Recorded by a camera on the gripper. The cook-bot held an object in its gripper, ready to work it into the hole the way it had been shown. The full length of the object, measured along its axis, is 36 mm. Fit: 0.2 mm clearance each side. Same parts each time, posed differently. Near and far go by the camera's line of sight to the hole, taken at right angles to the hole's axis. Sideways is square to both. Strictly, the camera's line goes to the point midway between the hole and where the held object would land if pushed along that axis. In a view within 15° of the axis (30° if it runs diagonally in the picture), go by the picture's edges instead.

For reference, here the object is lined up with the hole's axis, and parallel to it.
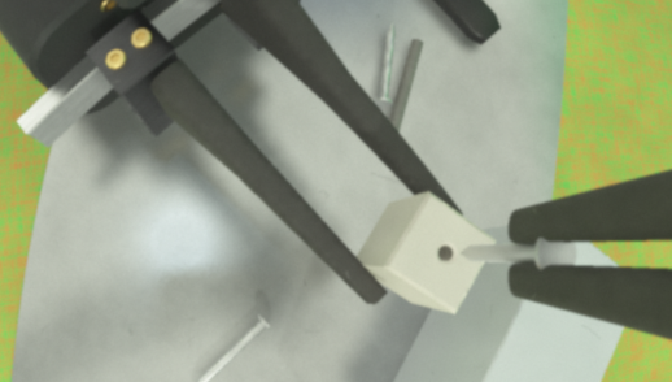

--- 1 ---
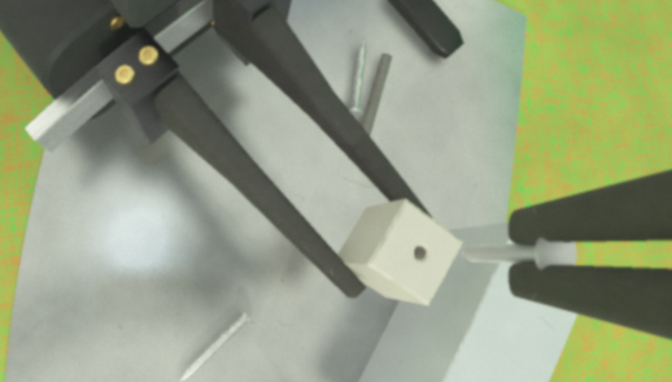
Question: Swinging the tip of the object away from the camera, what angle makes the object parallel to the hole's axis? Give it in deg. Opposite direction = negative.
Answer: -5.1
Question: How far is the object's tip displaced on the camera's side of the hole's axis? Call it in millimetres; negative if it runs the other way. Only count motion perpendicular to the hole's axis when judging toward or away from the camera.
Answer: 3.5
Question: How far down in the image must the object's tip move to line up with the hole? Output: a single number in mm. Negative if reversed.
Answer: 0.0
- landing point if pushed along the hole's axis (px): x=409, y=252
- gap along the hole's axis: 27.2 mm

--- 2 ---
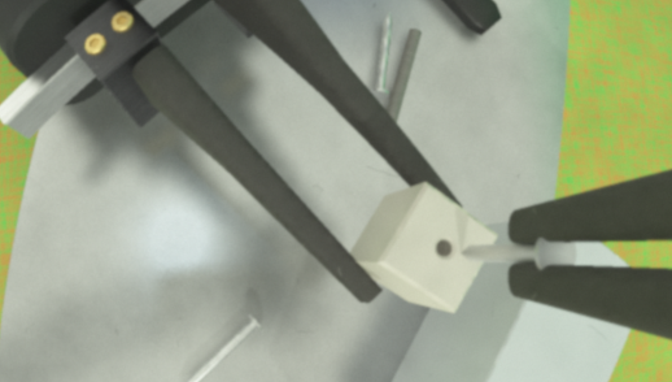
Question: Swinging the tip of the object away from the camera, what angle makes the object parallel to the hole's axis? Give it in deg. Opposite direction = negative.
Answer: 0.0
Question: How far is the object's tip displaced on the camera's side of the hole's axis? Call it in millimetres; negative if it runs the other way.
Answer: -3.7
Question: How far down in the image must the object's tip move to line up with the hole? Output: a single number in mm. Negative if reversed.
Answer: -1.1
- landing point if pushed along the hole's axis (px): x=461, y=253
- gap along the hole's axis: 0.1 mm

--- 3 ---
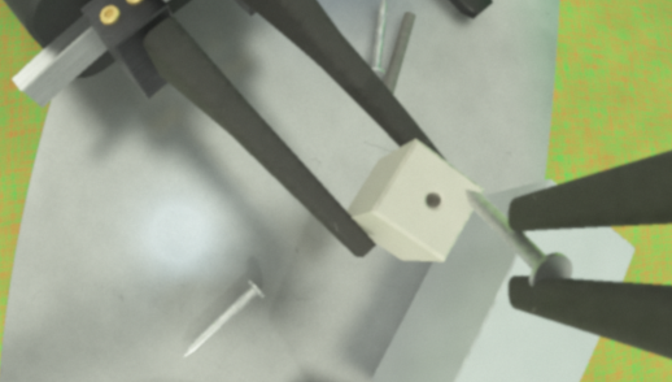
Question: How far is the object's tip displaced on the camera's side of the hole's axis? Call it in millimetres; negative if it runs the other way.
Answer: -2.9
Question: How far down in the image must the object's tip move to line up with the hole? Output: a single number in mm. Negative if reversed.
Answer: 0.4
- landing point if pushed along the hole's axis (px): x=445, y=195
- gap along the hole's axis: 11.0 mm

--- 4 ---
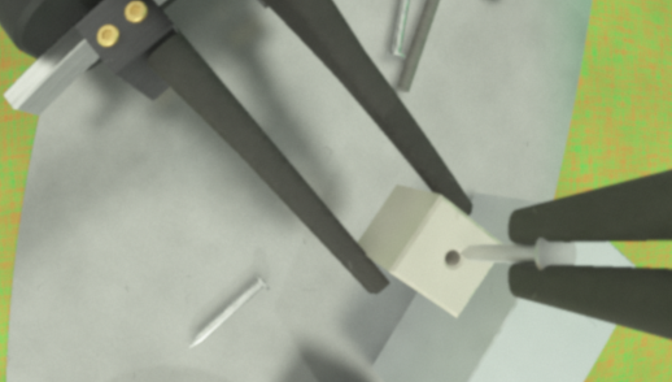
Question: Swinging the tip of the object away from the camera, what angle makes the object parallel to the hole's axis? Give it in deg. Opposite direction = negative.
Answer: -4.7
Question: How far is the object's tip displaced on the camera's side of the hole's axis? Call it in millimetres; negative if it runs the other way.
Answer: 1.0
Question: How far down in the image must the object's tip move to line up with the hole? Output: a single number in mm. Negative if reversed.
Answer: 1.8
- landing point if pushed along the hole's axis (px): x=453, y=249
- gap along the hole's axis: 4.1 mm

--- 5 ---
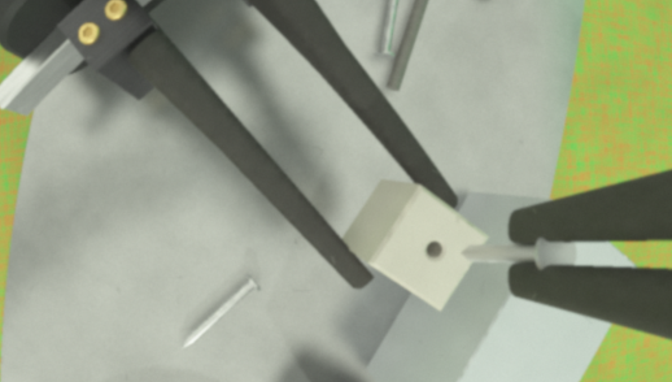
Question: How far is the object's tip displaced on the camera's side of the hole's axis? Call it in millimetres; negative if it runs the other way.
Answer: -4.4
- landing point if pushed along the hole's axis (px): x=455, y=250
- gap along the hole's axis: 3.6 mm

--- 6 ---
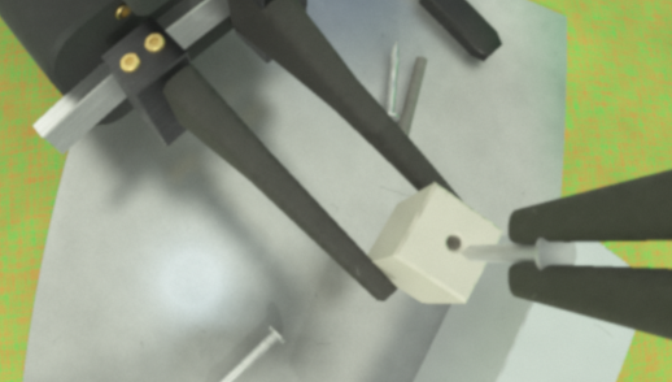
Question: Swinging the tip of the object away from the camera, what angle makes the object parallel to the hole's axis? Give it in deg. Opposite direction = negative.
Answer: 0.2
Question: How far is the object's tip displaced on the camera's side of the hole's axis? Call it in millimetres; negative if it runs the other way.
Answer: 2.7
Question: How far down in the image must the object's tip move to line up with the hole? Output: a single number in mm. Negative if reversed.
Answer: -2.7
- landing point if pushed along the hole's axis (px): x=447, y=256
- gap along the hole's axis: 8.1 mm

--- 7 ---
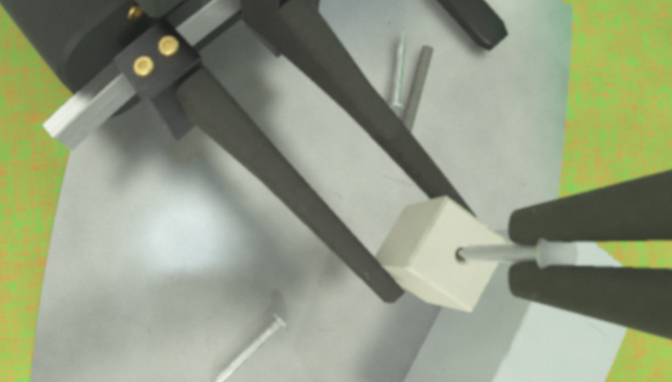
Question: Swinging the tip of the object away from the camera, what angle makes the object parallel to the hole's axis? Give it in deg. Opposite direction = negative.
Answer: 1.2
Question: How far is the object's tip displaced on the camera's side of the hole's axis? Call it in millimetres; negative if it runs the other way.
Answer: 6.9
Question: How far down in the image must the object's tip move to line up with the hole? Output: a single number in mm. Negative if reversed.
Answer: 0.3
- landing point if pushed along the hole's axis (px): x=437, y=253
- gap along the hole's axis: 12.6 mm
